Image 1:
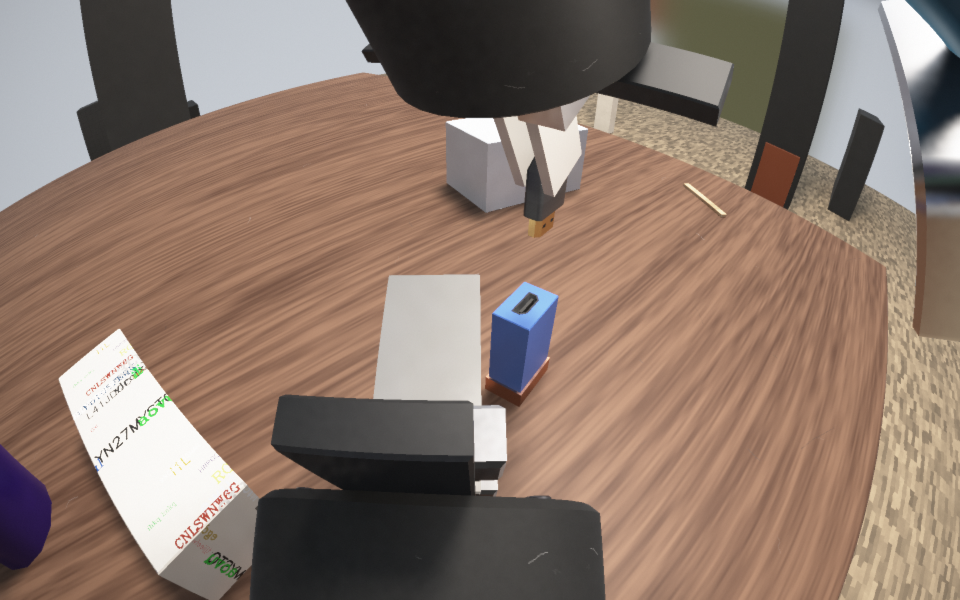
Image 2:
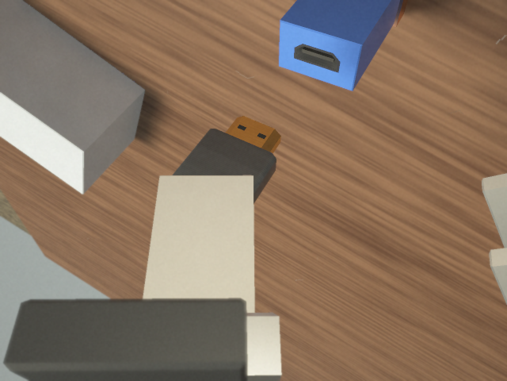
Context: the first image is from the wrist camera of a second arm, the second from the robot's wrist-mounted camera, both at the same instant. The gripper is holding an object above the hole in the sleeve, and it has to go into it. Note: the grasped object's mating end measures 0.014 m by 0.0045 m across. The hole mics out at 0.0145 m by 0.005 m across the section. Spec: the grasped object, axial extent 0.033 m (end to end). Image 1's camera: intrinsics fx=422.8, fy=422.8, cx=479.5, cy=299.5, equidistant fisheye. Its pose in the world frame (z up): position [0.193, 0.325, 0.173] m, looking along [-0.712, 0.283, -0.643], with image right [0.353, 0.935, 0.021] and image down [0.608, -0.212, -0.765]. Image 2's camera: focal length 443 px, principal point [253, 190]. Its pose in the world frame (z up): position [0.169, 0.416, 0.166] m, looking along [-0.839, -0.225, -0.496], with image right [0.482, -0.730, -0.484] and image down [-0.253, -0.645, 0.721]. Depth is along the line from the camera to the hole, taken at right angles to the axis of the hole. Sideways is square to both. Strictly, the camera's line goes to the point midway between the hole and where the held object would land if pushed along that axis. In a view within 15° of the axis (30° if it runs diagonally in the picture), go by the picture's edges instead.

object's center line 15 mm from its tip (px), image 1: [545, 195]
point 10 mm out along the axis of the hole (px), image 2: [303, 75]
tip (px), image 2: [259, 127]

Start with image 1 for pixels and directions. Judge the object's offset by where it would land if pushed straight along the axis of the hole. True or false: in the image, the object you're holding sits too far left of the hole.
False

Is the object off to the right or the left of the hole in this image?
The right
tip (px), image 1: [541, 230]
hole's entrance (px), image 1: [526, 303]
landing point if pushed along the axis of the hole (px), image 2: [315, 49]

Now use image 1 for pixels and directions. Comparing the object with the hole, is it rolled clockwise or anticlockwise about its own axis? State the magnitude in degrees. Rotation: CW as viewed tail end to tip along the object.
clockwise, 2.0 deg

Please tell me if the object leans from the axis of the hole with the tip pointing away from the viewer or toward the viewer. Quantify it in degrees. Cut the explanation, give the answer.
0.0 deg
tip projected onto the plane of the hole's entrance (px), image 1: [532, 305]
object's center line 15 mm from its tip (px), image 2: [231, 164]

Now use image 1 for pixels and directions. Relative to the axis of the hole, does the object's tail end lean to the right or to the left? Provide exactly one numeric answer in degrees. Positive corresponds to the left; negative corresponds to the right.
0.0
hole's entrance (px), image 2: [316, 57]
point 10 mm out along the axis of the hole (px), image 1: [528, 286]
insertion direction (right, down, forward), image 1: [-0.02, 0.77, 0.64]
